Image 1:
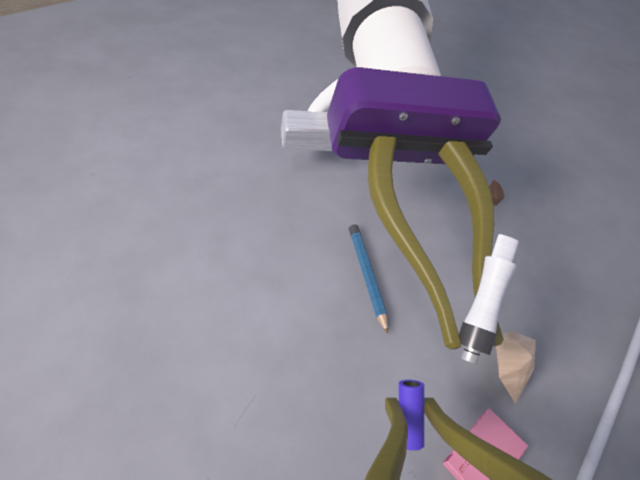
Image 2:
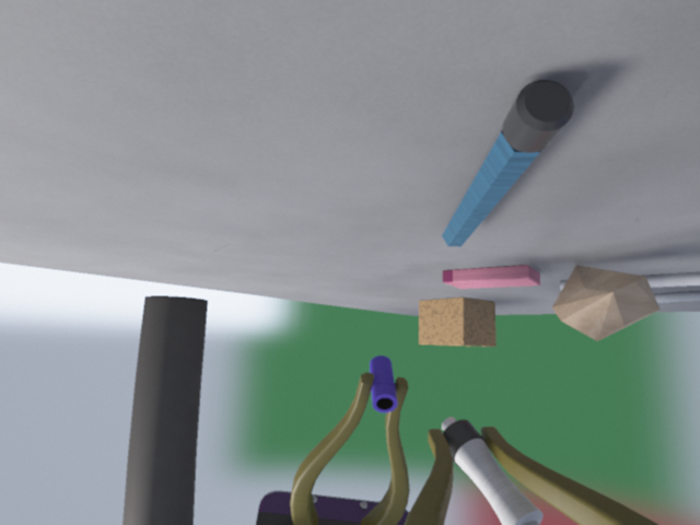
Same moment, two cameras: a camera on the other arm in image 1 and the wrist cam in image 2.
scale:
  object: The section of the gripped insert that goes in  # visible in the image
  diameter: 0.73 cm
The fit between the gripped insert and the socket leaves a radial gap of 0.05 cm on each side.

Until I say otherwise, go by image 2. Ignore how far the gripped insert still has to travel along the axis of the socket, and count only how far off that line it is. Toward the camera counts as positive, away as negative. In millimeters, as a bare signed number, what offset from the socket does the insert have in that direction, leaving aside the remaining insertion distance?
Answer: -8

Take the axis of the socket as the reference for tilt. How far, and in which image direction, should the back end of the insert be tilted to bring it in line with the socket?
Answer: 20.5° to the left

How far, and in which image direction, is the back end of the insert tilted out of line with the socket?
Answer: 20.5° to the right

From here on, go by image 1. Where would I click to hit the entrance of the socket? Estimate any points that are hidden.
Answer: (411, 383)

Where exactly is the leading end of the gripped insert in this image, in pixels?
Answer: (468, 361)

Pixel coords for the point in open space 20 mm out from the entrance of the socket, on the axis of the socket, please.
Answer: (411, 340)

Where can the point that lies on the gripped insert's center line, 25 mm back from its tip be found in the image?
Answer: (484, 311)

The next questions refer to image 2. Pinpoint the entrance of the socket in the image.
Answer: (384, 403)

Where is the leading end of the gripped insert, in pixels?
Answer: (448, 423)

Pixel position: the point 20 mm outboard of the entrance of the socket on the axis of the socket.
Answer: (388, 438)

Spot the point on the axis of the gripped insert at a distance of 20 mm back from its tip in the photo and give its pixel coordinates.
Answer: (474, 457)

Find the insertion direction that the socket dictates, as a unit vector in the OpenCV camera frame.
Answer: [-0.01, -0.46, 0.89]

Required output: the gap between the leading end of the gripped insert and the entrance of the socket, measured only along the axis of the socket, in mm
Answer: 10 mm

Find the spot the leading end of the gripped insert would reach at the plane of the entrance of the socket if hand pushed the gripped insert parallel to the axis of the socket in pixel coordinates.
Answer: (443, 407)

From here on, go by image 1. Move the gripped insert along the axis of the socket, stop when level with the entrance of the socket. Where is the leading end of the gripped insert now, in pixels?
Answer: (468, 381)

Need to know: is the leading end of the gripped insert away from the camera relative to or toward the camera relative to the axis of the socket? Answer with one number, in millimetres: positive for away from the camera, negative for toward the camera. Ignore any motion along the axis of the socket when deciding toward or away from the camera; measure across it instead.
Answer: 11

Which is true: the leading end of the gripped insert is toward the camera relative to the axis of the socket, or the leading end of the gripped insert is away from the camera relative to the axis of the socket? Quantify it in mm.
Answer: Away, 11 mm
